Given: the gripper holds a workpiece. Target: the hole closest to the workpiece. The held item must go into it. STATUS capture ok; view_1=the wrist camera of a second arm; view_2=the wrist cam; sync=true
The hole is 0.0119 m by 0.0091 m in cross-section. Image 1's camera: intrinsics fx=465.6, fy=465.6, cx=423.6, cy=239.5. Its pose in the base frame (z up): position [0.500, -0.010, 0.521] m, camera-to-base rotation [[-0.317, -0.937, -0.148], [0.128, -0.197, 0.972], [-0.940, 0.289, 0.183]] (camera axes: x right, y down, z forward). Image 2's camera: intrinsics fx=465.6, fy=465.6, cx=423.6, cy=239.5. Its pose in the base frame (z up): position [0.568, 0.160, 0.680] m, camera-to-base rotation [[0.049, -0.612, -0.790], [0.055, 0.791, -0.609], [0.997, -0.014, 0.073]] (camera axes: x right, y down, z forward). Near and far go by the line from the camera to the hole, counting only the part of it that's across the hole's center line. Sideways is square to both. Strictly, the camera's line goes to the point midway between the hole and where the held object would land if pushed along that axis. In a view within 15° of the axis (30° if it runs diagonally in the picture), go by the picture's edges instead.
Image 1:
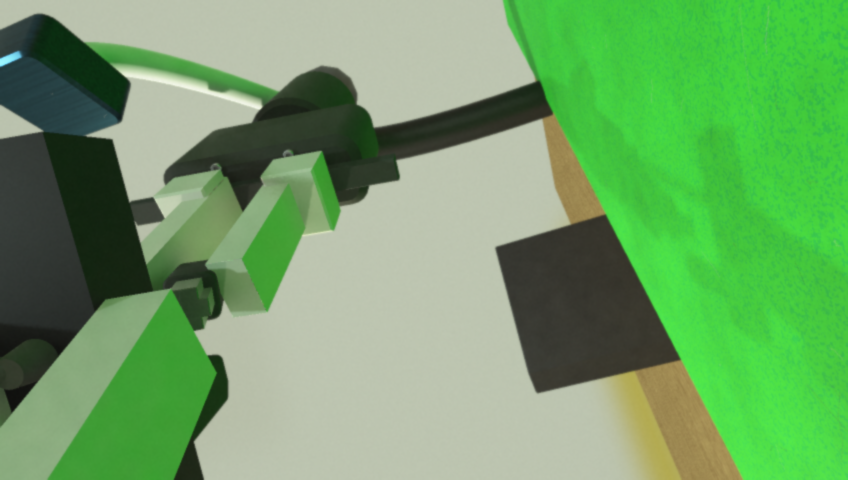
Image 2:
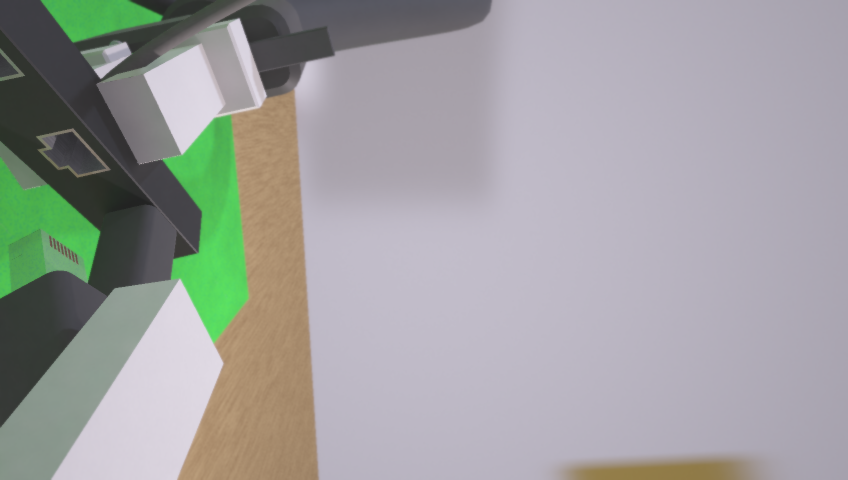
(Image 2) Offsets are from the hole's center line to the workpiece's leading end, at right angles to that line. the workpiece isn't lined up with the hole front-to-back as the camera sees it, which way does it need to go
forward, toward the camera
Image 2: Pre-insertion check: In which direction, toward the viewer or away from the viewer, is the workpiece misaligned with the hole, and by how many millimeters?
Away from the viewer, 6.6 mm
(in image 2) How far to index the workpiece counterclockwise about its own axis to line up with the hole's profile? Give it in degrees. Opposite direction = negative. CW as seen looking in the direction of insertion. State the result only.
-4
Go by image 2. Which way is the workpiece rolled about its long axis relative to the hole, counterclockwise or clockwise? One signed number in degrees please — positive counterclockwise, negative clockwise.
+4
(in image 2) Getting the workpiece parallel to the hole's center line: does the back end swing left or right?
left
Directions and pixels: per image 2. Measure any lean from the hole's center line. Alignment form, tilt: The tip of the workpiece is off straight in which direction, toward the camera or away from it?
The tip is off straight by 15° away from the camera.
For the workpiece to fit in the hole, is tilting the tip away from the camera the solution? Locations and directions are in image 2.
No
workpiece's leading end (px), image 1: (186, 310)
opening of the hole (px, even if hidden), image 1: (105, 324)
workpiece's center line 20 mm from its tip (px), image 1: (194, 295)
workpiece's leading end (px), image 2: (47, 251)
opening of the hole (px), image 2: (75, 153)
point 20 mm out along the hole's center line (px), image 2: (54, 217)
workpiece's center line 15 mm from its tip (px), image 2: (54, 302)
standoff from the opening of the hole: 24.1 mm
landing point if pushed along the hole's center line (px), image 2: (73, 173)
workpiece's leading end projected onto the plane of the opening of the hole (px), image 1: (131, 344)
